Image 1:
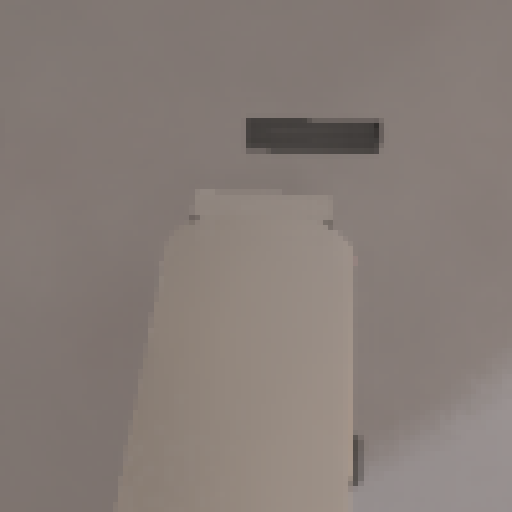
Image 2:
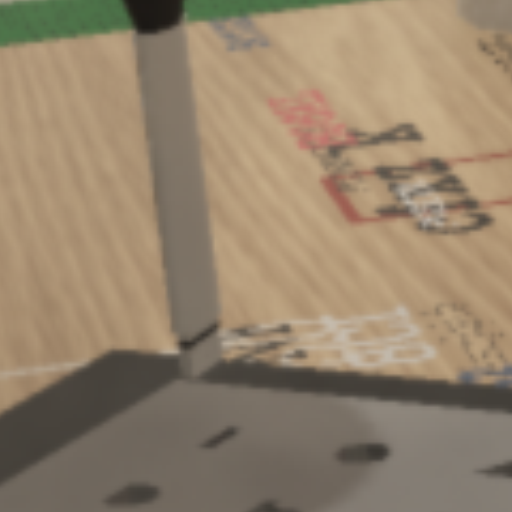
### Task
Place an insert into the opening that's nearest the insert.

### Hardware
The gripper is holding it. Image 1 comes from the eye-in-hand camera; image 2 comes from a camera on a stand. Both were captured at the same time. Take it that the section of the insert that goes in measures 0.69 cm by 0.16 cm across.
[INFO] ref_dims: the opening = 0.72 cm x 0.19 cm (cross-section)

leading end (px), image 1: [264, 206]
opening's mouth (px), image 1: [313, 136]
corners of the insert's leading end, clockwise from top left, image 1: [195, 189], [333, 194], [332, 224], [195, 219]
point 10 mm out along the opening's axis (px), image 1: [321, 205]
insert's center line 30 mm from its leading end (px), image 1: [234, 495]
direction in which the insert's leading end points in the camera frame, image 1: [0.08, -0.36, 0.93]
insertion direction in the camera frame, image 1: [0.02, -0.36, 0.93]
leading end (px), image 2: [202, 368]
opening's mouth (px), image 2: [220, 437]
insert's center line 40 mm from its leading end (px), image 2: [159, 36]
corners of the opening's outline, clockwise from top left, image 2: [198, 446], [229, 427], [243, 428], [212, 448]
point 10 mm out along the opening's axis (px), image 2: [213, 357]
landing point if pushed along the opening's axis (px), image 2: [210, 445]
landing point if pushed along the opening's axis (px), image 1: [260, 139]

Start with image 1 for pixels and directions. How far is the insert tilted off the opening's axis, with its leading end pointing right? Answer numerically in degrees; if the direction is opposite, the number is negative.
3

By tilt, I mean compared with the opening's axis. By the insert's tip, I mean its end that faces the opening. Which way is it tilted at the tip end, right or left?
right

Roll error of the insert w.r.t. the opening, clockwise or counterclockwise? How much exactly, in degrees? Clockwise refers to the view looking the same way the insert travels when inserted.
0°

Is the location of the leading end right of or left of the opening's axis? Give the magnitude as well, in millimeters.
left, 2.9 mm

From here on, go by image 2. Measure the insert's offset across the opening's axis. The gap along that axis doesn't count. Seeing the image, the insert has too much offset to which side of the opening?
The left

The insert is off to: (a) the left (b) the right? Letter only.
a

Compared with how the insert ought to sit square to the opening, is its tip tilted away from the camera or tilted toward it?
Away from the camera

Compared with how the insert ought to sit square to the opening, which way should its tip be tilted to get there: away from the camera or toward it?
Toward it
